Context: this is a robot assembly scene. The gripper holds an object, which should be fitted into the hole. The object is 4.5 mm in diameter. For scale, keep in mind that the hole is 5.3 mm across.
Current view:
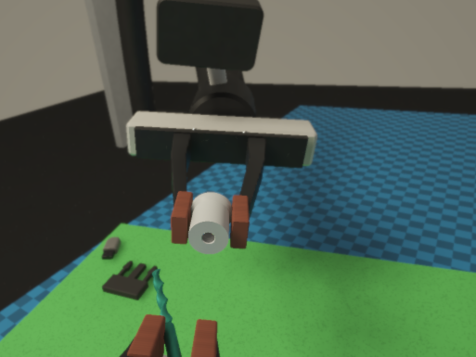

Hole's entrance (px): [208, 238]
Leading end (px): [156, 271]
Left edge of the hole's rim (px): [202, 237]
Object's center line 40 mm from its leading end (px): [169, 333]
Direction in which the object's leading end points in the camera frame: [-0.22, -0.39, 0.89]
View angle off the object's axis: 33 degrees
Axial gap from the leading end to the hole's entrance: 2.4 mm
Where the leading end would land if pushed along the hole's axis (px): [157, 268]
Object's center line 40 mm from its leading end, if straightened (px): [134, 347]
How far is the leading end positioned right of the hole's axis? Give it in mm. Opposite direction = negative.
-19.1
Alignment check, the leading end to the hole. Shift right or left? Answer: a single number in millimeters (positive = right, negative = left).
+19.1
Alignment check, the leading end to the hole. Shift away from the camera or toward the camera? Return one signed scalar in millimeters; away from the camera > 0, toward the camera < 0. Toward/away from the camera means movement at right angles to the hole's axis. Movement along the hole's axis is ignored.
-22.4
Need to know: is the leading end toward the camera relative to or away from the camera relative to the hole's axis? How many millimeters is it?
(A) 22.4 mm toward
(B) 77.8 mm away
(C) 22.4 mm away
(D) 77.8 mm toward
C
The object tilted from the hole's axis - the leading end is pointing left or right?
Left
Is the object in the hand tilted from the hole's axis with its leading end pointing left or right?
Left
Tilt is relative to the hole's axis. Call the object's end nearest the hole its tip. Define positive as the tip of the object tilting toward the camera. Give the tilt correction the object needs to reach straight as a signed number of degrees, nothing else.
12
